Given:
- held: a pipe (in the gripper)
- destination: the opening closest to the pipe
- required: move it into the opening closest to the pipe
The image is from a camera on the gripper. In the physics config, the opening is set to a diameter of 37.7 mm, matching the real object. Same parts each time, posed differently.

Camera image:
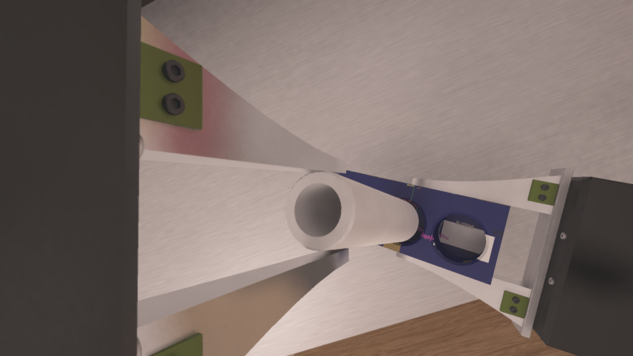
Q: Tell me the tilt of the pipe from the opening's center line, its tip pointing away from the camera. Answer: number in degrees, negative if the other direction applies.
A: 4.6
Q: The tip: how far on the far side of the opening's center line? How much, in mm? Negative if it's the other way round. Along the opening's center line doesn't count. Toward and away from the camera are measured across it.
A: 1.5
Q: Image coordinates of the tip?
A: (396, 220)
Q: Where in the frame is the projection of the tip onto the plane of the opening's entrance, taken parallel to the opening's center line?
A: (399, 219)

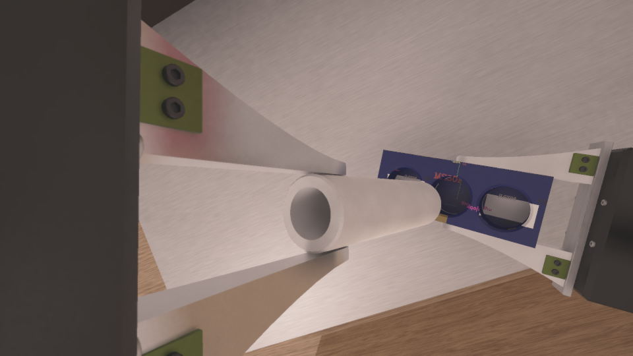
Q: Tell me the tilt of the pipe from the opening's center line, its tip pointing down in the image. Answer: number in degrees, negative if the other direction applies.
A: 0.0
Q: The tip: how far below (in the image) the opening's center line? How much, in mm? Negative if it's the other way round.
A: 5.7
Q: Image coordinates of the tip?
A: (418, 203)
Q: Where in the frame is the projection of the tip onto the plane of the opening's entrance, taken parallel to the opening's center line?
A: (436, 201)

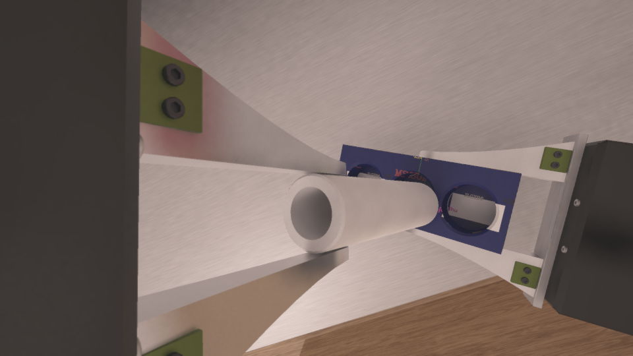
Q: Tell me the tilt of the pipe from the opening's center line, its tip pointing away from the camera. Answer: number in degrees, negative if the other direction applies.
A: -2.8
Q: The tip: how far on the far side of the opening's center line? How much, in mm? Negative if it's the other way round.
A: -6.2
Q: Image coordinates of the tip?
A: (415, 204)
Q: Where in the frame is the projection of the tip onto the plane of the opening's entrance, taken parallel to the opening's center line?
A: (417, 204)

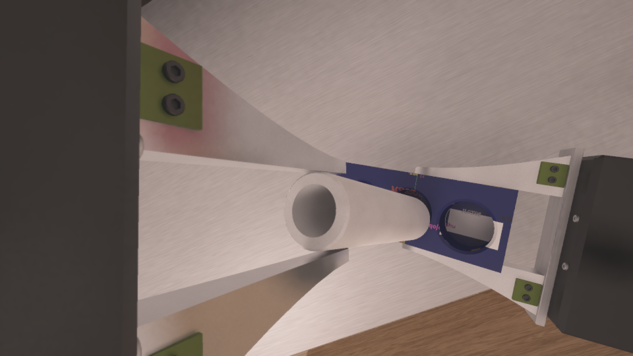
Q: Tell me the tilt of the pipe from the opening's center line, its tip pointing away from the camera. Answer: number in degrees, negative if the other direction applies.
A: 1.9
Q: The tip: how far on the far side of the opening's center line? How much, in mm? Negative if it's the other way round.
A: -0.5
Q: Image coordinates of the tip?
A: (407, 218)
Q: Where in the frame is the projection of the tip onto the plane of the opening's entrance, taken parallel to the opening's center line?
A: (408, 217)
